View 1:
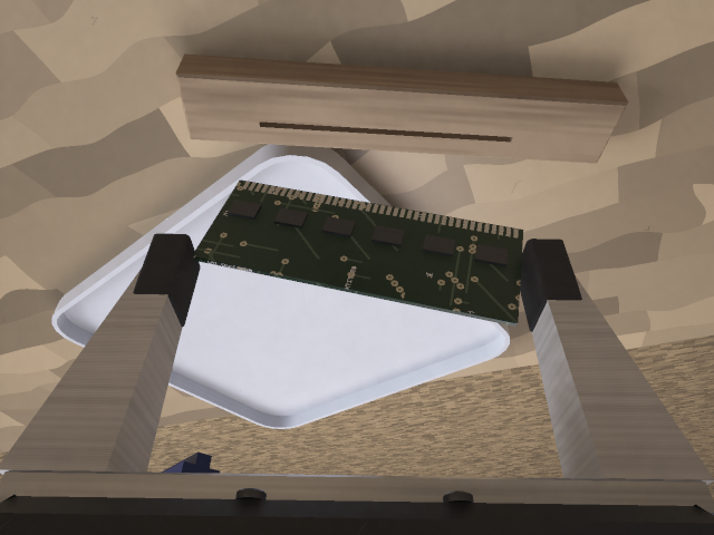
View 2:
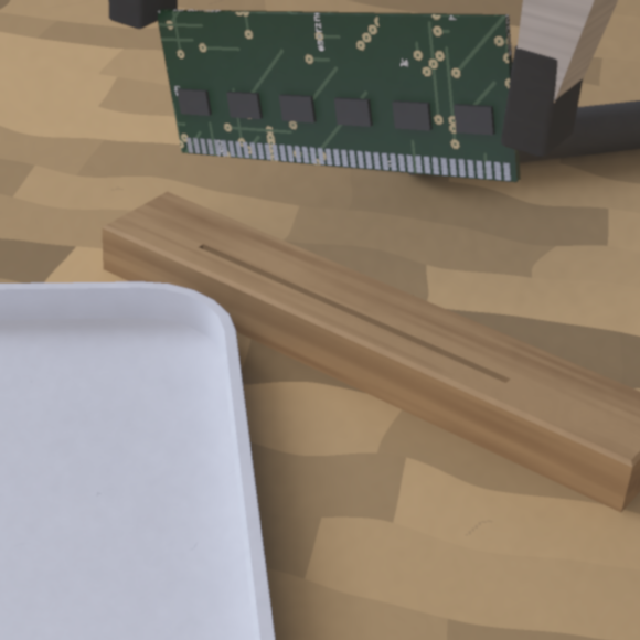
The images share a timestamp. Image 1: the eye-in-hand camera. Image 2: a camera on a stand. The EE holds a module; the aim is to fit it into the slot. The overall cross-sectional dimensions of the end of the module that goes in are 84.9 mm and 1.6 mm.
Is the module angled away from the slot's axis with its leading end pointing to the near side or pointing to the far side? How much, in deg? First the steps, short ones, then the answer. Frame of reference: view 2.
If it were straight, the module would be seen about 63° from end-on
It's seen about 71° from end-on
Its rear end leans 71 - 63 = 8° to the far side, so its leading end points to the near side
Final answer: 8° to the near side
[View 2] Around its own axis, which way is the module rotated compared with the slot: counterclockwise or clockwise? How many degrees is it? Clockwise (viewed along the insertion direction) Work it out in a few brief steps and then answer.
Across its leading end, its midline runs from [190, 152] to [509, 180]
Matched to the slot, that would run from [196, 149] to [504, 184]
So it's rolled about 3° counterclockwise
Final answer: 3° counterclockwise
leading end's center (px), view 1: [375, 205]
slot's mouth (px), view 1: [387, 132]
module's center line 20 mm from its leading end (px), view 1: [358, 253]
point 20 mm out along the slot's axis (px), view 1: [388, 170]
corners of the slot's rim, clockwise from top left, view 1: [264, 122], [508, 136], [506, 141], [264, 127]
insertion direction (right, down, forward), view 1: [0.01, -0.76, 0.65]
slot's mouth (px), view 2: [344, 309]
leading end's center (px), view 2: [338, 165]
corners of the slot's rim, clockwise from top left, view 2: [203, 249], [208, 246], [504, 376], [499, 380]
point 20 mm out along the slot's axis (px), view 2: [351, 232]
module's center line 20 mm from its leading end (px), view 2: [326, 74]
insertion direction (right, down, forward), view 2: [-0.03, 0.80, 0.59]
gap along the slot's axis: 35.3 mm
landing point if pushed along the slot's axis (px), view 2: [327, 304]
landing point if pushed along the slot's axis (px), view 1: [374, 133]
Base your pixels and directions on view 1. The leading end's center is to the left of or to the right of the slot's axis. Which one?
left
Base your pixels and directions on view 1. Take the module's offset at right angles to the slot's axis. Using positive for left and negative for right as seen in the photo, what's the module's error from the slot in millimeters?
+4.3 mm
